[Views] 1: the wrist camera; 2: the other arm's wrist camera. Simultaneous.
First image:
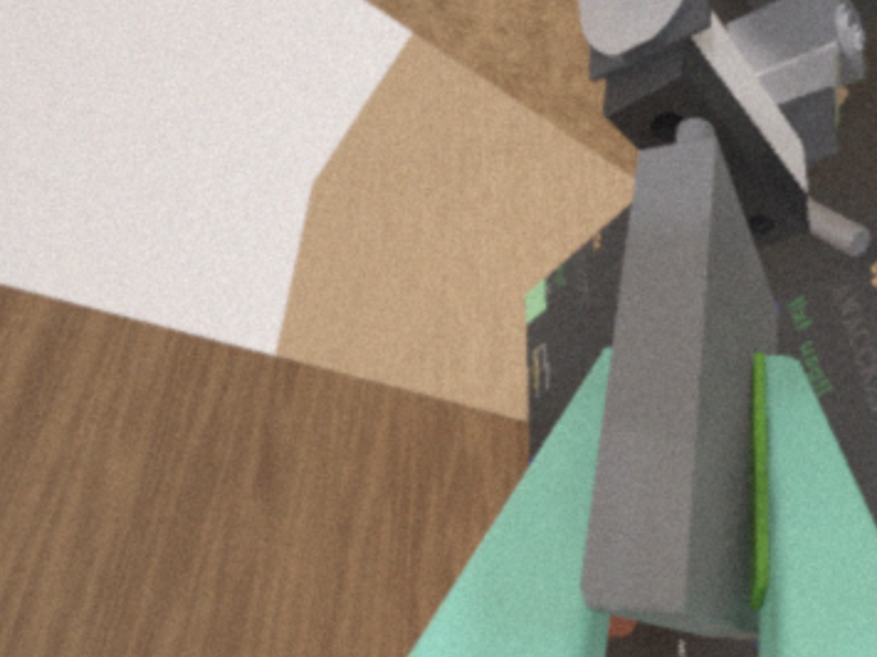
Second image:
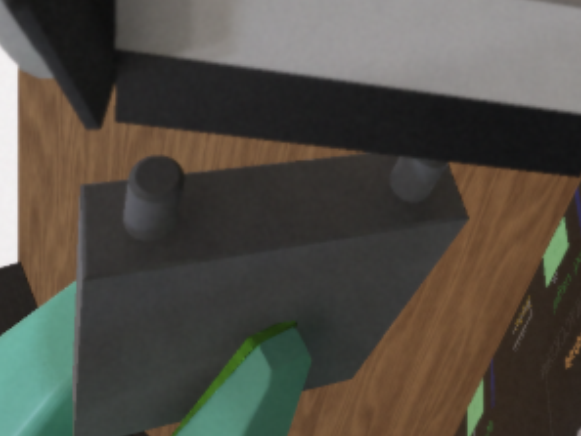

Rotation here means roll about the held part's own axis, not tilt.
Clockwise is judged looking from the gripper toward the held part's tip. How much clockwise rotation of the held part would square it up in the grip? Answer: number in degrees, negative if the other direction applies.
18
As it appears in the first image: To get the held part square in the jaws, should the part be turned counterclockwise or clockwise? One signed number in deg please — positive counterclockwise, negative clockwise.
-18
